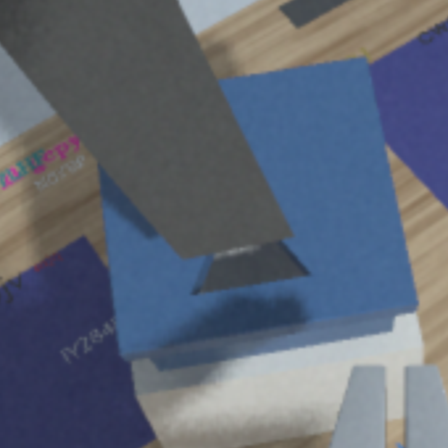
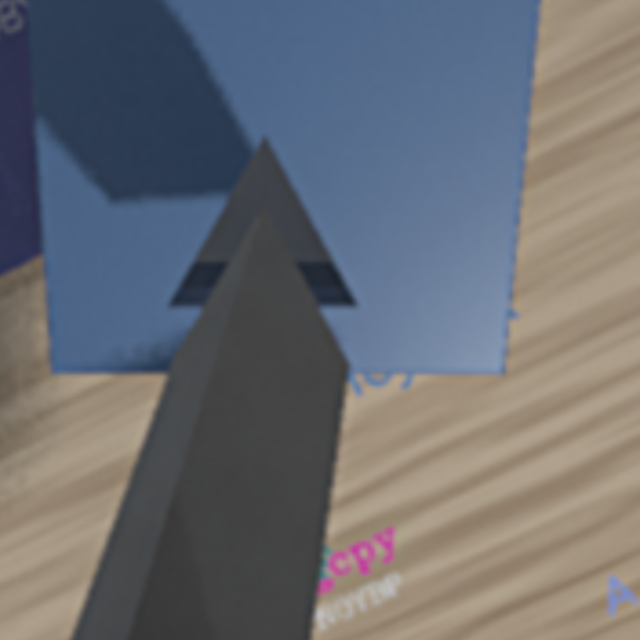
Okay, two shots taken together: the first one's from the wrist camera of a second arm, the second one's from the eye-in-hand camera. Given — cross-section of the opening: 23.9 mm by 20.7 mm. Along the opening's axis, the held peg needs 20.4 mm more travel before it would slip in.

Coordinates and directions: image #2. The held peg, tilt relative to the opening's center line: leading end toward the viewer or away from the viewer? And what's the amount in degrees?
Away, 0.4°
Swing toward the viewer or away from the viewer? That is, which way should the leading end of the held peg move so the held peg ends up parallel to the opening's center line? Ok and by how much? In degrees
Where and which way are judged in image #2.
Toward, 0.4°
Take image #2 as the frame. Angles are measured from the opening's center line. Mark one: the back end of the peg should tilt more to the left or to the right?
right
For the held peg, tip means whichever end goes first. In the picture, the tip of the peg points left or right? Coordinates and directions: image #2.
right
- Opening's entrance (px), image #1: [245, 251]
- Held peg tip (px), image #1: [233, 217]
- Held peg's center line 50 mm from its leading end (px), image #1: [160, 102]
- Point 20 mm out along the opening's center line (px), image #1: [236, 217]
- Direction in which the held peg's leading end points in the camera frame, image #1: [0.06, 0.36, 0.93]
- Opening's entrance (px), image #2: [263, 251]
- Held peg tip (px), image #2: [262, 310]
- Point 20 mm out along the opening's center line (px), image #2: [266, 309]
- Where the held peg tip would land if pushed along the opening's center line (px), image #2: [259, 251]
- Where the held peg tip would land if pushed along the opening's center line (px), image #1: [243, 252]
